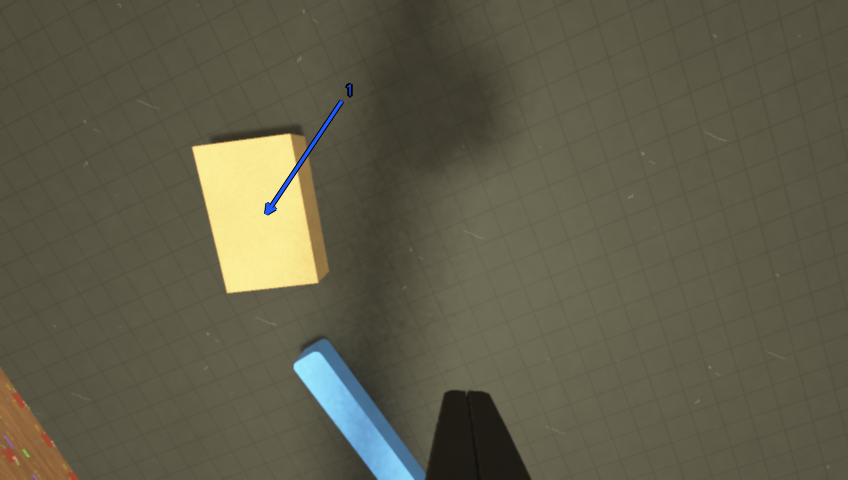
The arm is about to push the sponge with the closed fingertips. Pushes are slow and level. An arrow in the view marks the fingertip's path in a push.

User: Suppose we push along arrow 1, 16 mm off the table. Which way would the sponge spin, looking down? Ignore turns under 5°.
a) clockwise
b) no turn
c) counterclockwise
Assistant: c

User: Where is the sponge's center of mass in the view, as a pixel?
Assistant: (266, 214)
